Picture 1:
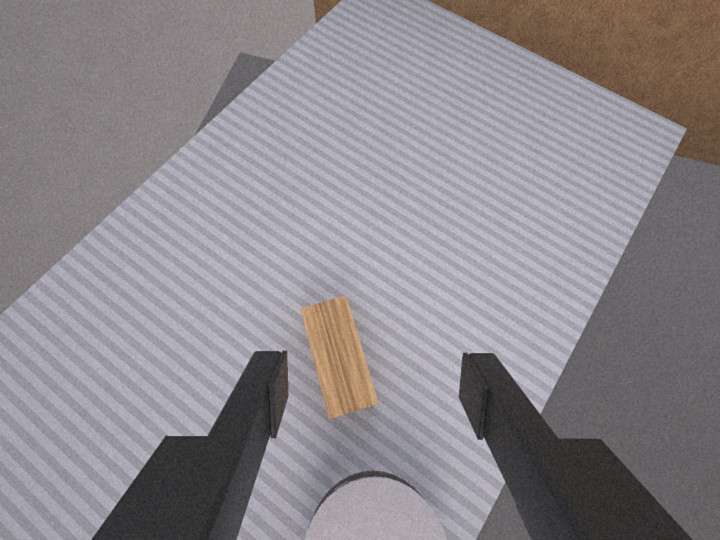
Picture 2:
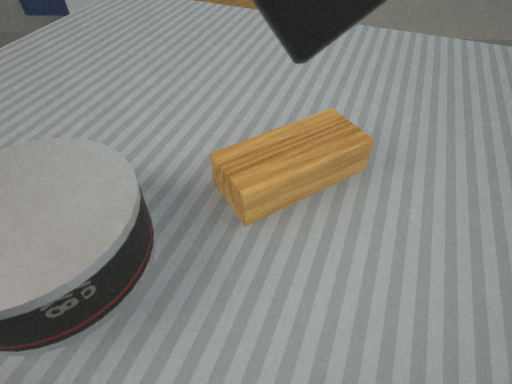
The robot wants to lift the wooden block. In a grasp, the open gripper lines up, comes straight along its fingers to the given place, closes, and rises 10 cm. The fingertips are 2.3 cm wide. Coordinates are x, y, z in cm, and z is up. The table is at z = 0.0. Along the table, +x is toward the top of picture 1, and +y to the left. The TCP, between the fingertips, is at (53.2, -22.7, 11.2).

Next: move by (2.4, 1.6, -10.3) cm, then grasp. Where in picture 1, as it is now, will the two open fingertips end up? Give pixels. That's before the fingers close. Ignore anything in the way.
(290, 352) and (399, 353)

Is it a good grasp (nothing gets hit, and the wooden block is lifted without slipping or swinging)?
Yes

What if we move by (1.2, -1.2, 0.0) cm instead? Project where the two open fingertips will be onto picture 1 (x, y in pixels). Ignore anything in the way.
(314, 346) and (482, 348)

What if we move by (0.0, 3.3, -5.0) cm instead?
(245, 381) and (382, 382)
